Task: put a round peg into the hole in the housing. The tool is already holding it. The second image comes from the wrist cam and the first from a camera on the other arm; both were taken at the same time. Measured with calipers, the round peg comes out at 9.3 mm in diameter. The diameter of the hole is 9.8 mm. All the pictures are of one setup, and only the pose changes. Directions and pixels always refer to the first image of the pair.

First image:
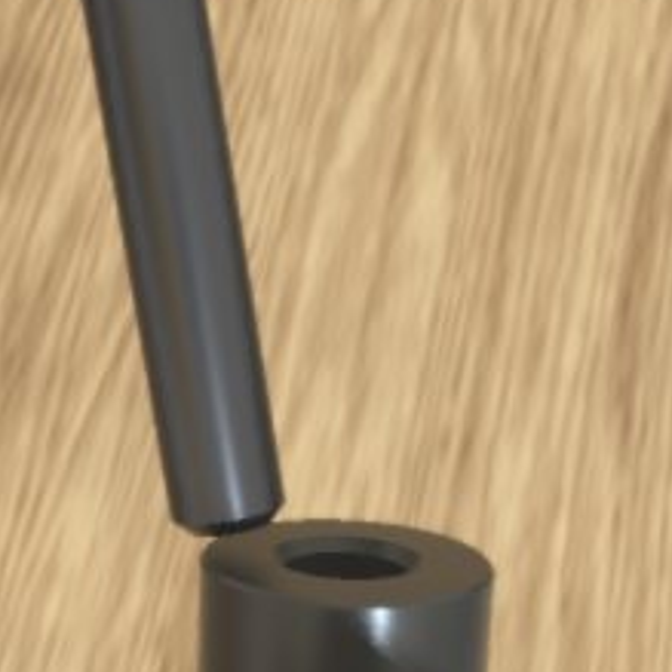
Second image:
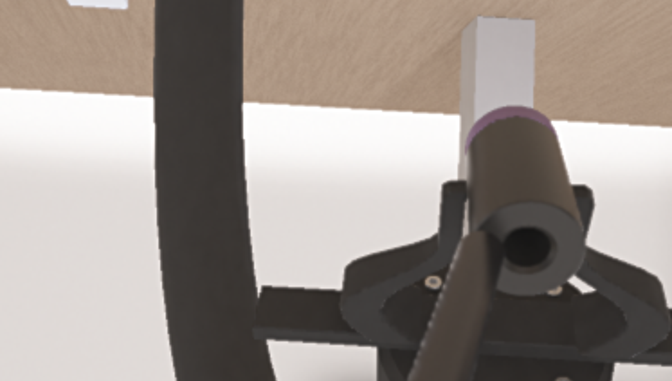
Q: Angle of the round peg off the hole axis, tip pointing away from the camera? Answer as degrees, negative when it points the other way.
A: -4.0
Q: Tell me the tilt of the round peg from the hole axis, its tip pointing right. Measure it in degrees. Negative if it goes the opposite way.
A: 10.9
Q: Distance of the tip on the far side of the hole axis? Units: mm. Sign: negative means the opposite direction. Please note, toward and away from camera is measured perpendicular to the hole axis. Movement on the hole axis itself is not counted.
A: 0
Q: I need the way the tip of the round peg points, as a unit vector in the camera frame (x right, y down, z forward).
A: [0.17, 0.97, 0.16]
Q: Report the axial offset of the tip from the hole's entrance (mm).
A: 2 mm

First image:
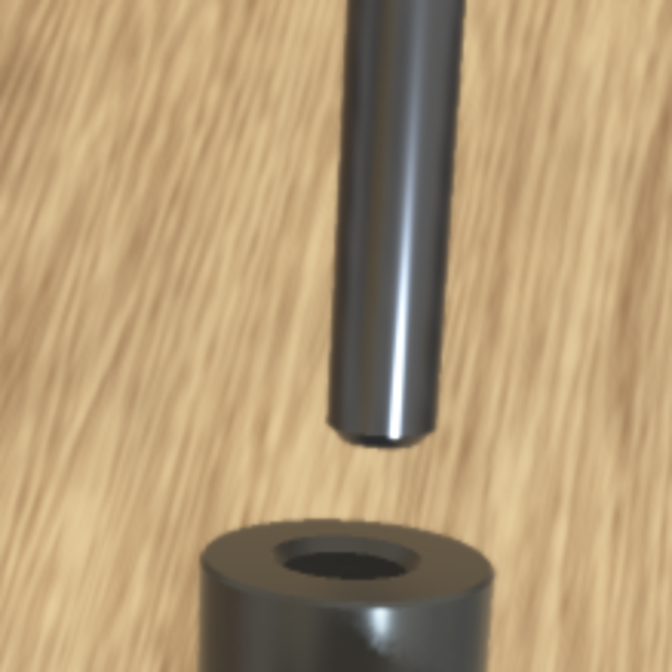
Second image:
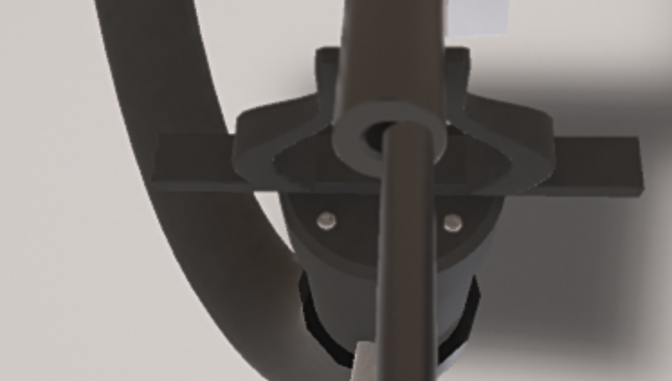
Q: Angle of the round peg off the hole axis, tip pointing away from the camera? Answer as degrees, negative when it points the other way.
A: 0.5
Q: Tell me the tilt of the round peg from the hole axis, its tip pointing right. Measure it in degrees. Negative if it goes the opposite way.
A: -0.3
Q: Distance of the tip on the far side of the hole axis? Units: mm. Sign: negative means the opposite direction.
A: 10
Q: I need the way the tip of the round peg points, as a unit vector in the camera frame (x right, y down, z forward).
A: [-0.02, 0.97, 0.26]
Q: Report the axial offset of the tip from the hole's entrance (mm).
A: 7 mm

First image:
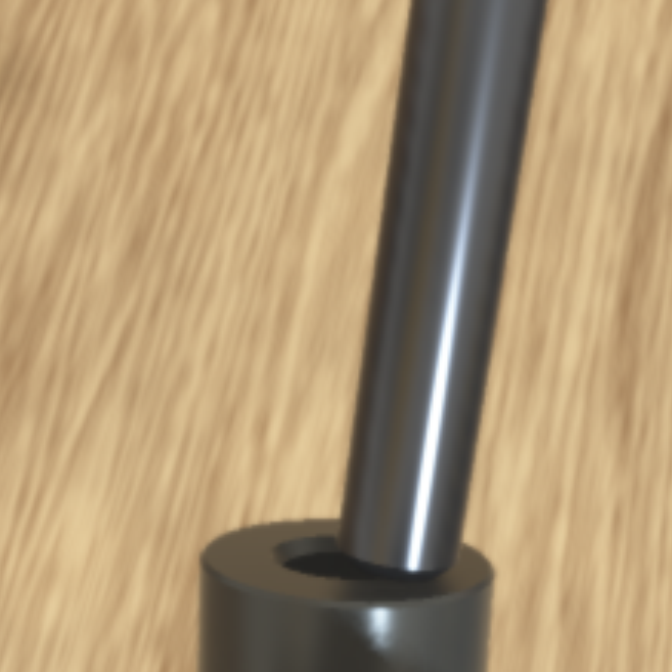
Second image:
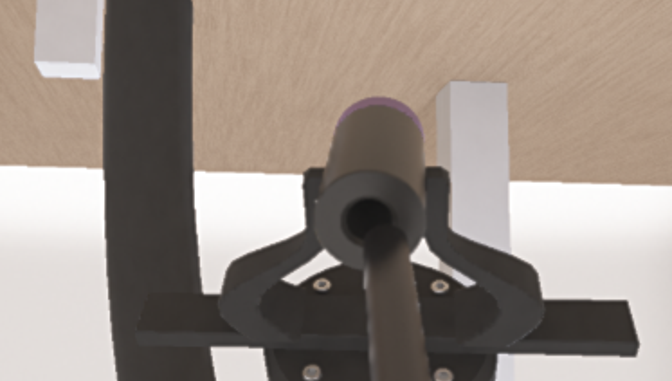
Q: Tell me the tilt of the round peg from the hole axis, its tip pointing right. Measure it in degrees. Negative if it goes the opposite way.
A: -4.9
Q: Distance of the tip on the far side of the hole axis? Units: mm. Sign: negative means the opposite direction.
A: -4
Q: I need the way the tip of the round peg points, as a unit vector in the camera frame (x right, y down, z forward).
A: [-0.10, 0.96, 0.25]
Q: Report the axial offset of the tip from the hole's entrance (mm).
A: 0 mm

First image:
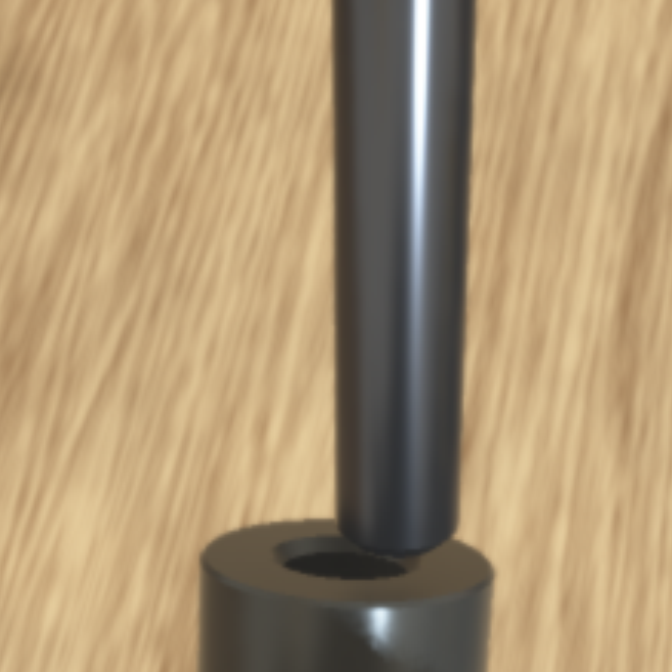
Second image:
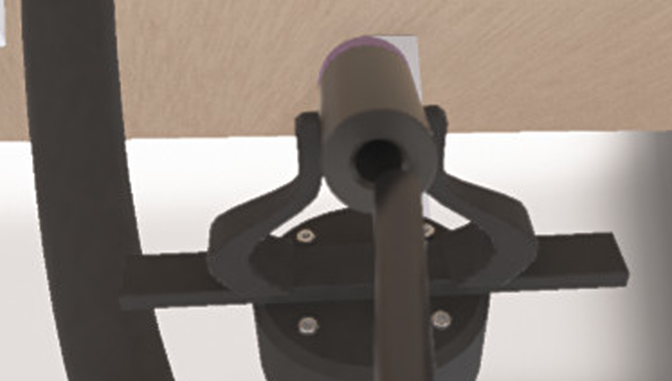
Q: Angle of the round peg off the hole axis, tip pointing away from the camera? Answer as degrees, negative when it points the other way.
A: 11.2
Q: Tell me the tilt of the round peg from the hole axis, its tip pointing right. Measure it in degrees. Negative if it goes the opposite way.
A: 2.4
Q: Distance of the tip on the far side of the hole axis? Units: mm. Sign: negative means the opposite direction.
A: -3
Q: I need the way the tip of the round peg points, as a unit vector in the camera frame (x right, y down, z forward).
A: [0.06, 0.91, 0.42]
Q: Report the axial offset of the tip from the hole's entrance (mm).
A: 3 mm
